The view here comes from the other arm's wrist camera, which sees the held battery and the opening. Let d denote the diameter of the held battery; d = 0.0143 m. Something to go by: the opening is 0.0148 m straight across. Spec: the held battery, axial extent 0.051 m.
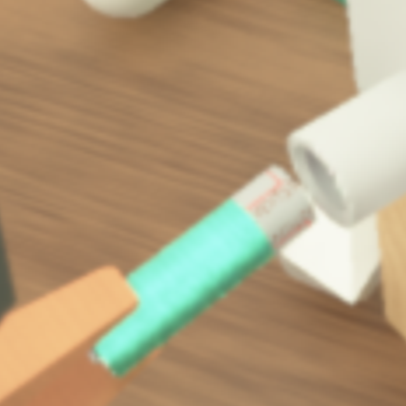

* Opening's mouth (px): x=319, y=182
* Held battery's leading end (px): x=295, y=193
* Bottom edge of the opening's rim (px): x=338, y=213
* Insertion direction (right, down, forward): [0.76, -0.52, 0.39]
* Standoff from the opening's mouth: 6 mm
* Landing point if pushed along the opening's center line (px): x=320, y=178
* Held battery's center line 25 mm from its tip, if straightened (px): x=190, y=257

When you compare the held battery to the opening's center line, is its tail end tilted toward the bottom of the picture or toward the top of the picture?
Down

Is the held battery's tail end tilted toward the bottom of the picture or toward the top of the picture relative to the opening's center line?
Down

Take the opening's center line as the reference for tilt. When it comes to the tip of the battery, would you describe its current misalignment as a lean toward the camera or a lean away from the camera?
Toward

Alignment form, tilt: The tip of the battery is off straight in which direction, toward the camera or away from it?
The tip is off straight by 4° toward the camera.

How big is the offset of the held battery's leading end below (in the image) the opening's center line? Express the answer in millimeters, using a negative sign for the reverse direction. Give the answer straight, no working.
-1

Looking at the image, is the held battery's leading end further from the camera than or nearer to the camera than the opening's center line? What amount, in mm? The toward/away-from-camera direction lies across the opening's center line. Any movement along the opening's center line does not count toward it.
Unclear from this view: somewhere between 7 mm nearer and 3 mm further. I'd look again from closer, or from another side.
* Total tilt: 8°
